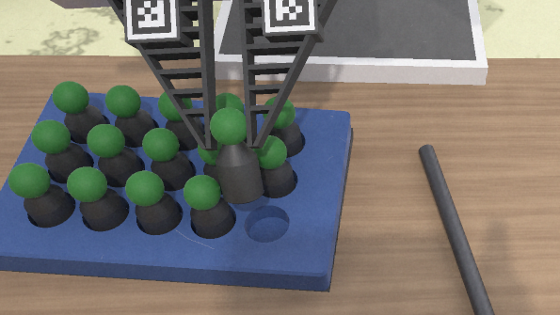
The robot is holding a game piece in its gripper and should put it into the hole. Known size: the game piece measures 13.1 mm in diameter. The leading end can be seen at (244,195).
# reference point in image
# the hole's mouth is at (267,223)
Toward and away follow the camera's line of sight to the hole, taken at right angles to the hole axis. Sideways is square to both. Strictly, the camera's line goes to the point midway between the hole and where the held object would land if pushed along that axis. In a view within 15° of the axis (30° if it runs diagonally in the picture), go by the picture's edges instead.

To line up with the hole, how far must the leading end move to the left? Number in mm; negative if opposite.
-4.6

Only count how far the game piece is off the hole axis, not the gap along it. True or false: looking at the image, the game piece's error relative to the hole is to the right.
False

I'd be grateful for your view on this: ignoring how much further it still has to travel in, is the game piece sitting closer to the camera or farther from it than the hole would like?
farther

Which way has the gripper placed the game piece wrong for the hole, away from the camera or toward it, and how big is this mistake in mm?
Away from the camera, 2.3 mm.

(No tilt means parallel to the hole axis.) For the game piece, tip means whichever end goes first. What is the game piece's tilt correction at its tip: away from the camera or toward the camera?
The tip needs 27° away from the camera.
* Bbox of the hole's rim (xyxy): [244, 205, 289, 242]
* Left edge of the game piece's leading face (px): (225,199)
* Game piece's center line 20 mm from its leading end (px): (232,139)
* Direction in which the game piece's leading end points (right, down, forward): [0.04, 0.87, 0.49]
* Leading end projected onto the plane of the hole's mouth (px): (252,222)
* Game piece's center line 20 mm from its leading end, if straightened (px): (232,157)
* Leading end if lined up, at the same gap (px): (259,197)
